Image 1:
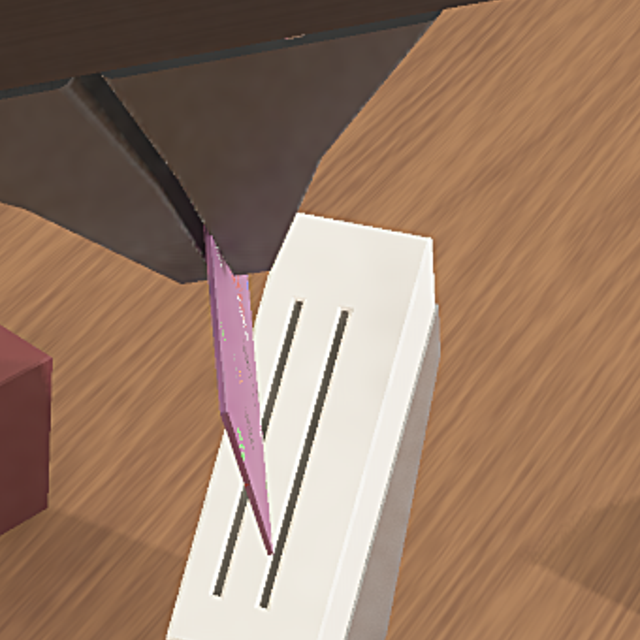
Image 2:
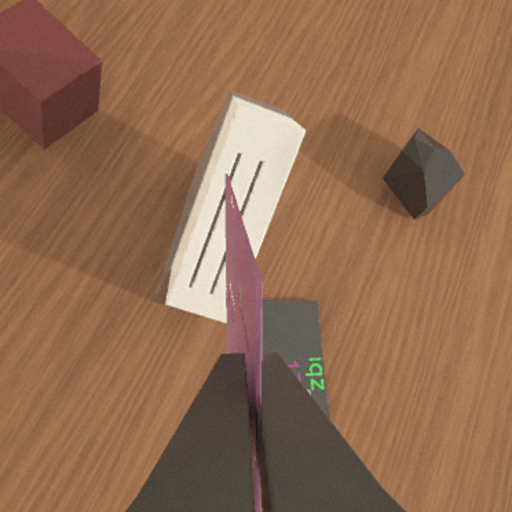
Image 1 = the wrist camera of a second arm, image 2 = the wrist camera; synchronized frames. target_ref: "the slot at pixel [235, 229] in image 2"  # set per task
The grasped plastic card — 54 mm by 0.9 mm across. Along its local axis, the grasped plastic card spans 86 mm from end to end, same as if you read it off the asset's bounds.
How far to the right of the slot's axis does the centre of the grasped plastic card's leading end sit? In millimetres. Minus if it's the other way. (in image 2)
-3.9
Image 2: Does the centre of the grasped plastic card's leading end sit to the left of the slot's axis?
Yes
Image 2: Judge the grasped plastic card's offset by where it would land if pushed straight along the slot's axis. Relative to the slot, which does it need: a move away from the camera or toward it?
away
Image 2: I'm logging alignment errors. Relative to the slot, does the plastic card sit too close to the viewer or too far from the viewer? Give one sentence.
It sits too close to the viewer.
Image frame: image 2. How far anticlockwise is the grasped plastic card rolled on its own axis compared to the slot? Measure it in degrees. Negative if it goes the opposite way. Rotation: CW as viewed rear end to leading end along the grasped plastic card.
20.4
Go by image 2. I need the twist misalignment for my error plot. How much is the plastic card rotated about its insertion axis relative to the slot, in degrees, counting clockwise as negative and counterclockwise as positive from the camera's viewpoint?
20.4°
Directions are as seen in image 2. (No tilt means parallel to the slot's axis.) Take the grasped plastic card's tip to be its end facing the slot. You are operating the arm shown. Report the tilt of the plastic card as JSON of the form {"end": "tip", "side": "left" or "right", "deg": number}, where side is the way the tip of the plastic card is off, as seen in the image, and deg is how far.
{"end": "tip", "side": "left", "deg": 1.9}
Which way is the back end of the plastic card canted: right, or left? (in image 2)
It's canted right.
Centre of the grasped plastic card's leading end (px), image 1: [254, 384]
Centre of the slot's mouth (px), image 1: [304, 457]
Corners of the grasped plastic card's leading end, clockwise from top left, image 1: [237, 228], [243, 227], [272, 545], [266, 546]
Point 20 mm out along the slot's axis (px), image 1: [294, 430]
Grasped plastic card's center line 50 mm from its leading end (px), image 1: [228, 282]
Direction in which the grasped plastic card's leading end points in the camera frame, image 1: [0.23, 0.17, 0.96]
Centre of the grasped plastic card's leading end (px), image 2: [227, 261]
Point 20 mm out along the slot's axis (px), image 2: [237, 246]
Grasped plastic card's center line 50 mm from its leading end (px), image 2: [240, 336]
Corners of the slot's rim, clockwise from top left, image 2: [258, 162], [262, 164], [213, 293], [209, 292]
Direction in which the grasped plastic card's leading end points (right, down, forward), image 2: [-0.12, -0.28, 0.95]
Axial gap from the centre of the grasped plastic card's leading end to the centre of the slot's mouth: 41.4 mm
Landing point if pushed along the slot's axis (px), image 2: [224, 223]
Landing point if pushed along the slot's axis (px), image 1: [278, 446]
